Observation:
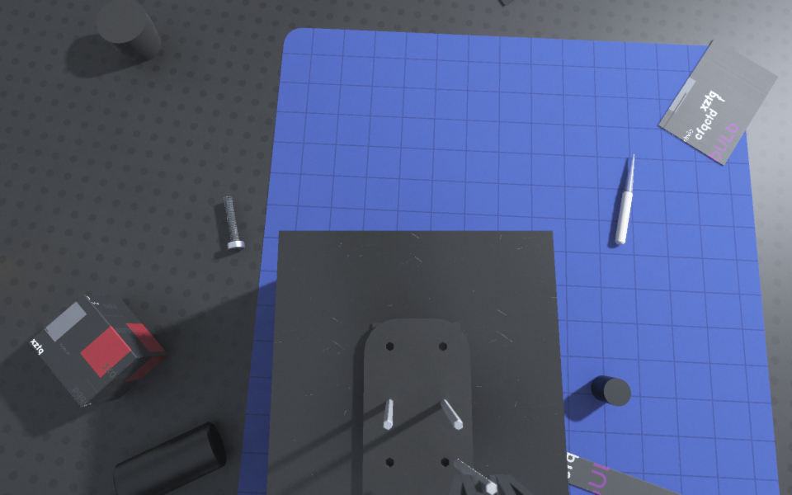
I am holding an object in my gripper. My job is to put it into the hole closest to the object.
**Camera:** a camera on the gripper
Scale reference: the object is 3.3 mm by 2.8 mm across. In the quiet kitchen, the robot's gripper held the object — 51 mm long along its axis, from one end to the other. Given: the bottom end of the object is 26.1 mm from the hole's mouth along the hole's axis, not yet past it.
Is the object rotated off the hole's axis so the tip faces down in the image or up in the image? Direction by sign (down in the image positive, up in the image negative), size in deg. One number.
7.9
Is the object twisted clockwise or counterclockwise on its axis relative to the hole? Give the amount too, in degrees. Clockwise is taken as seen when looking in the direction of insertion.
Can't tell exactly from this view: probably between 10.0° clockwise and 20.0° counterclockwise. A closer look or another angle would help.
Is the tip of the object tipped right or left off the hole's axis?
left
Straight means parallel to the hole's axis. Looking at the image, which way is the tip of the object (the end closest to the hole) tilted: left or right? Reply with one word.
left
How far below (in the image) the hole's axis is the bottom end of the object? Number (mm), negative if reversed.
-6.5
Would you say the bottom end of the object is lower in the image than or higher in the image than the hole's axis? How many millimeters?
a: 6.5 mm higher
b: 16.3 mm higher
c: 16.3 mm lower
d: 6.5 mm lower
a
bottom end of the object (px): [457, 463]
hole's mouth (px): [444, 462]
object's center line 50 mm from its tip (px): [490, 488]
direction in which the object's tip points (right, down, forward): [-0.05, 0.31, 0.95]
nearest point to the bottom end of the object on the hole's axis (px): [452, 482]
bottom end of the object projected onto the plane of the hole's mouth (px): [449, 446]
